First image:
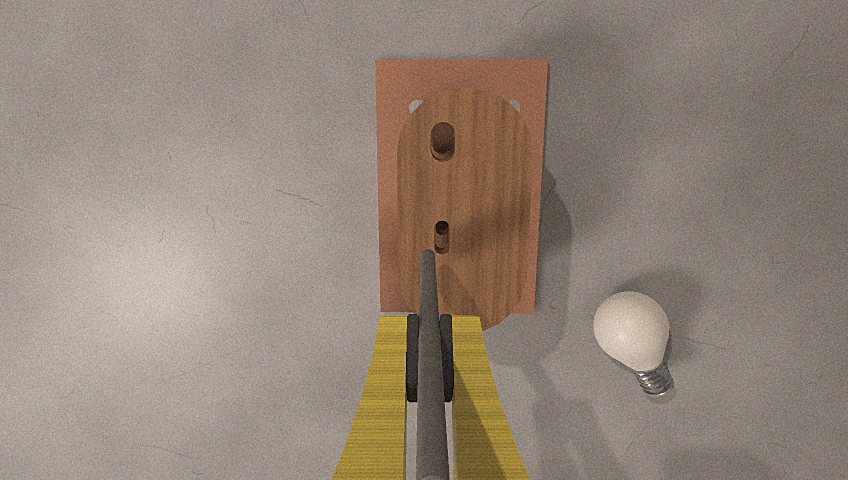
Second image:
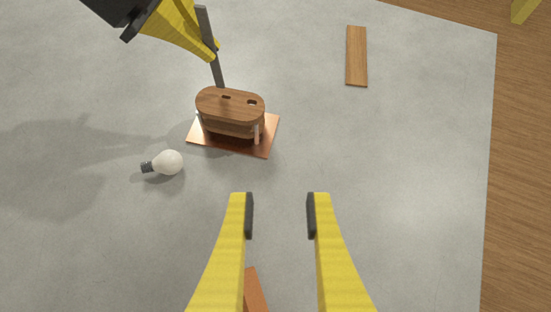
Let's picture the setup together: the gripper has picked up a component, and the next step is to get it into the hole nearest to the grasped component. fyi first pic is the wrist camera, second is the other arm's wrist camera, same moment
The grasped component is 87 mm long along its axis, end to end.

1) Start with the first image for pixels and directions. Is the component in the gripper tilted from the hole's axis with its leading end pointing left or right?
Left

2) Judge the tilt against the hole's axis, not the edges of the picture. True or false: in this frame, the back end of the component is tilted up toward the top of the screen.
False

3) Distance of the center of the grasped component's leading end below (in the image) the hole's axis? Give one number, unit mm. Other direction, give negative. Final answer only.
+5.7

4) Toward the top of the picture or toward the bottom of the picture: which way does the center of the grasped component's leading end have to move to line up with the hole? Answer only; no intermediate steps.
Up
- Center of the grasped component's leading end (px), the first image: (427, 265)
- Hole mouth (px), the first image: (442, 237)
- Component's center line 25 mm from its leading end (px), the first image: (428, 301)
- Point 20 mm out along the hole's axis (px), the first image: (441, 256)
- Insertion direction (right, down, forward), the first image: [0.03, -0.24, 0.97]
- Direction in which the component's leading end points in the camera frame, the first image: [0.00, -0.28, 0.96]
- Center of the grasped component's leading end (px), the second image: (220, 86)
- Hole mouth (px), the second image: (226, 97)
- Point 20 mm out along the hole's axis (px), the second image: (223, 83)
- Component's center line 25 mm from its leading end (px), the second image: (215, 68)
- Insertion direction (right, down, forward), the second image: [-0.03, 0.51, 0.86]
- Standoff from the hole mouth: 9.1 mm
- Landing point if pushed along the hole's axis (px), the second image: (221, 93)
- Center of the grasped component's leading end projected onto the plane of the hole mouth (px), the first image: (428, 256)

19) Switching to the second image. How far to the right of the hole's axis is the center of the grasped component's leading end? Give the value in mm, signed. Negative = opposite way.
-3.4

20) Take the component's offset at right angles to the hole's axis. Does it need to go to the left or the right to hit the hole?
right
